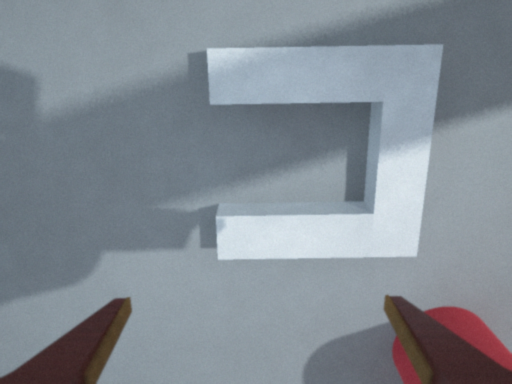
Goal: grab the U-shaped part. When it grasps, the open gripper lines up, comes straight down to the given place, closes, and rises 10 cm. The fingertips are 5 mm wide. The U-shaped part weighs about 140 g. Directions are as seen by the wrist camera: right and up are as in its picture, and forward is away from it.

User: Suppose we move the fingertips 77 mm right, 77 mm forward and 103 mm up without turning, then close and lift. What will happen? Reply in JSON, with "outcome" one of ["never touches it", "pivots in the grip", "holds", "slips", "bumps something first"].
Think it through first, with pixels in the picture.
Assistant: Open fingertips: (332, 54) and (485, 53)
Their height above the table: 11 mm
Way in: a finger hits the U-shaped part at (334, 49).
Answer: {"outcome": "bumps something first"}

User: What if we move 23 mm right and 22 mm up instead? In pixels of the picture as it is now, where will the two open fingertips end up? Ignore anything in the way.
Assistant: (207, 231) and (459, 229)

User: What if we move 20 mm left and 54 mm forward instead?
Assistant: (125, 269) and (299, 267)
